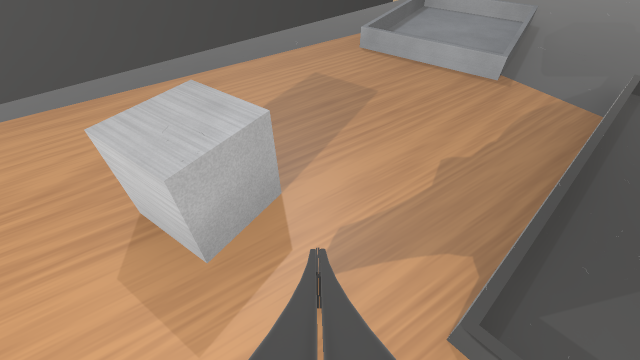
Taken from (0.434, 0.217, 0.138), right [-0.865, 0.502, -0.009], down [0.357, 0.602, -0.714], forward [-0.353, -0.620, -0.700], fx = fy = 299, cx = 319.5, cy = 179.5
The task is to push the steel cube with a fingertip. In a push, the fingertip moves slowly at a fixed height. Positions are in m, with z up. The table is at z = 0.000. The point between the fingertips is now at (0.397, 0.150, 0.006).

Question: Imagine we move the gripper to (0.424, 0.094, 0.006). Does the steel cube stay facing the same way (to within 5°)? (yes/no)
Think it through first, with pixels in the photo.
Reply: The push goes from (318, 262) to (229, 208).
In the photo, it goes mostly left.
The center of mass is at (198, 166). Projected to the push's height, it's at (210, 196).
The push's line passes through the center of mass.
Pushing left, through the center of mass, slides it with almost no turn.
Answer: yes

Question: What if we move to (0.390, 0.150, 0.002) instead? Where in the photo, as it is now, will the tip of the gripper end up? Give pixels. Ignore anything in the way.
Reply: (330, 260)

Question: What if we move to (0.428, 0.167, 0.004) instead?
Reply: (274, 329)
